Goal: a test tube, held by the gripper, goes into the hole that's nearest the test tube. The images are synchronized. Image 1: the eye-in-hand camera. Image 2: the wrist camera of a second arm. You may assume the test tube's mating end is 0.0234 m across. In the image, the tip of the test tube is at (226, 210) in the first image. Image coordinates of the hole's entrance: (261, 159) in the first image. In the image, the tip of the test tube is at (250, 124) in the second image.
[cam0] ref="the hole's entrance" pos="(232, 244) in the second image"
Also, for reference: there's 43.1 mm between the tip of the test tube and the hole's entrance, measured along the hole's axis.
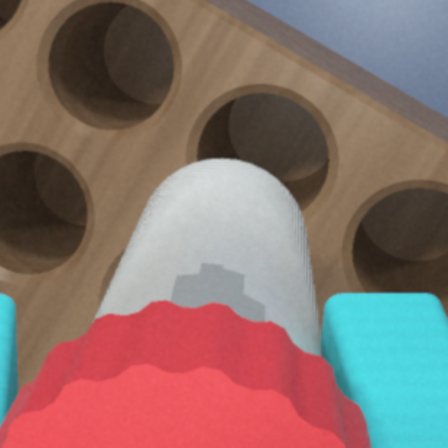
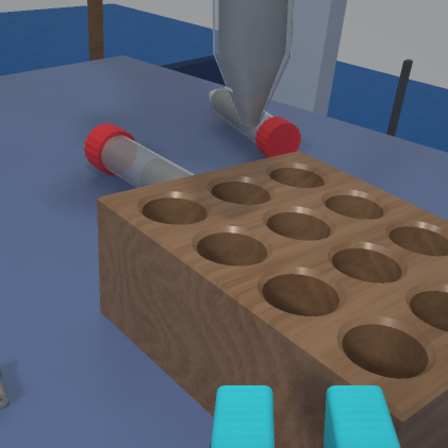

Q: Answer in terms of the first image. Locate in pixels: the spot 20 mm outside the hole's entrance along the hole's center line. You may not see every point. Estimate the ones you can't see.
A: (249, 176)
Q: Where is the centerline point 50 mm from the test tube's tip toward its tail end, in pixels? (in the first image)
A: (213, 299)
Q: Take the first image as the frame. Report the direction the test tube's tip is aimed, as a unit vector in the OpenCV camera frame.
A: [0.14, -0.11, 0.98]
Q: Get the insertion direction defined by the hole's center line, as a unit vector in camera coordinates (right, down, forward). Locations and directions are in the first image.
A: [0.23, -0.09, 0.97]
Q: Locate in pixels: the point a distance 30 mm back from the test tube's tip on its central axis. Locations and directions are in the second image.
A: (252, 20)
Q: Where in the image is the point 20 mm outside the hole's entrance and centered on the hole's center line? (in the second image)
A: (238, 192)
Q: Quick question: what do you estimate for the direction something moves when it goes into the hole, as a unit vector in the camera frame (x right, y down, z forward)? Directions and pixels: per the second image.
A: [-0.11, 0.83, 0.54]
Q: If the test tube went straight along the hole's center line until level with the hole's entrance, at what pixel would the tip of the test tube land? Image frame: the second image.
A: (237, 243)
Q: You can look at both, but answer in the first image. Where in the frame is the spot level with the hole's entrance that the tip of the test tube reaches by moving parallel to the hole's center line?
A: (255, 168)
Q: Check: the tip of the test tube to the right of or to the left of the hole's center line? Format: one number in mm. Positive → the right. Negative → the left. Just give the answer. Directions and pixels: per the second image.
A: 1.6
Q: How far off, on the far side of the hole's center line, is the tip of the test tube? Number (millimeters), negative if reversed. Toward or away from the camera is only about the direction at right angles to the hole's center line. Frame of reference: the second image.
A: 1.3
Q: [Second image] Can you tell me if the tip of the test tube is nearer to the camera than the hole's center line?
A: No
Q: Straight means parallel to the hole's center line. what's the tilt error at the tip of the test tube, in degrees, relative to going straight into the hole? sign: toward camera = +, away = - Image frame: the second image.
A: +2.7°
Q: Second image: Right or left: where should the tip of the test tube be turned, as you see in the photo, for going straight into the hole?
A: left
